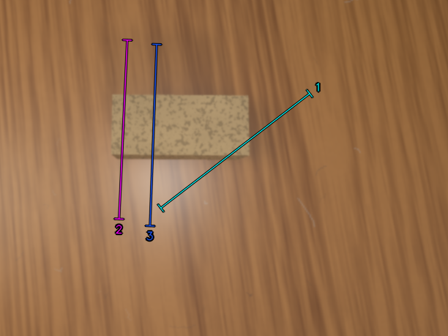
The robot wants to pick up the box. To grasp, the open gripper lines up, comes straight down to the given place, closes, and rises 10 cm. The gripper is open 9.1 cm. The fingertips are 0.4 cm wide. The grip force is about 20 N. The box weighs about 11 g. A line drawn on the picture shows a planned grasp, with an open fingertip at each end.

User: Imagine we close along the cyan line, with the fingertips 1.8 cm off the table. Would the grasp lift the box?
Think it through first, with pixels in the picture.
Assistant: Open fingertips: (160, 207) and (309, 93)
Way in: clear.
The fingers overlap it by 0.6 cm from their tips.
They meet a corner or a slope.
That's too steep for friction to hold.
Answer: No.
